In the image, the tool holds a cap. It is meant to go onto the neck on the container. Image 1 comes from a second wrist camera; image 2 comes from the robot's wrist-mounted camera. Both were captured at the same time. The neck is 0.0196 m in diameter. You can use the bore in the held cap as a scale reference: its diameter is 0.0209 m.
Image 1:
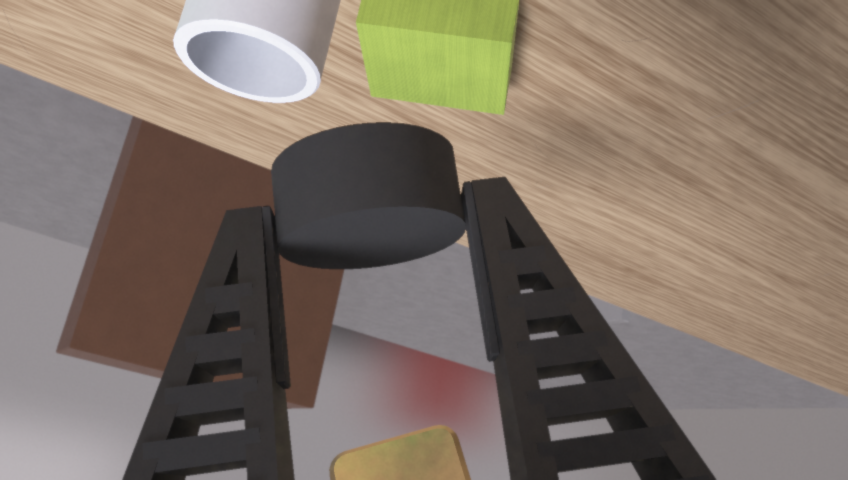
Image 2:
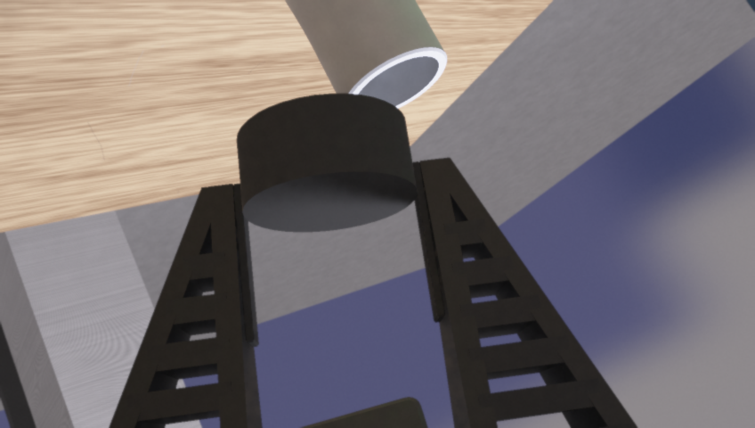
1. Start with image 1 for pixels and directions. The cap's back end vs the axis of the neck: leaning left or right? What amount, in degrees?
Right, 18 degrees
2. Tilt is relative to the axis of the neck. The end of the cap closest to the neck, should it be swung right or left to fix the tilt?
It should be swung right.
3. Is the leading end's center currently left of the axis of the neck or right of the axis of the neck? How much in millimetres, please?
Right, 18.3 mm
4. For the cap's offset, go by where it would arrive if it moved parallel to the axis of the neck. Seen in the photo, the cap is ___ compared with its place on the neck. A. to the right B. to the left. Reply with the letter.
A
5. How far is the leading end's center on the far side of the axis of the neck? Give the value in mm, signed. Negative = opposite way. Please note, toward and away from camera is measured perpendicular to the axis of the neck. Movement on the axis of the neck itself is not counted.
6.0
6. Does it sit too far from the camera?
Yes.
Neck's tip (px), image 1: (247, 66)
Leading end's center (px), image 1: (363, 163)
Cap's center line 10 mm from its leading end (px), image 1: (371, 229)
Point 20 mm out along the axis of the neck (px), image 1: (207, 204)
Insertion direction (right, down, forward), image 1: [0.18, -0.93, 0.31]
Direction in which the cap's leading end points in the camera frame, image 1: [-0.13, -0.95, 0.30]
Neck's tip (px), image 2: (397, 86)
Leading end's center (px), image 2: (322, 132)
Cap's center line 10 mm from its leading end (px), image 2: (329, 194)
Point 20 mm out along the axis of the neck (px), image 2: (451, 186)
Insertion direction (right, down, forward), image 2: [-0.44, -0.86, 0.25]
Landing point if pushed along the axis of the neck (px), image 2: (304, 97)
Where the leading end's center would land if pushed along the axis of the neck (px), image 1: (372, 121)
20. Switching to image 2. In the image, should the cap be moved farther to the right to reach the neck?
Yes
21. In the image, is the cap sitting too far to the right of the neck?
No
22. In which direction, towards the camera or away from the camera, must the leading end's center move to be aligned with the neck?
Away
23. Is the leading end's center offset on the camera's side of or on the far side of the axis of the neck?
Camera's side
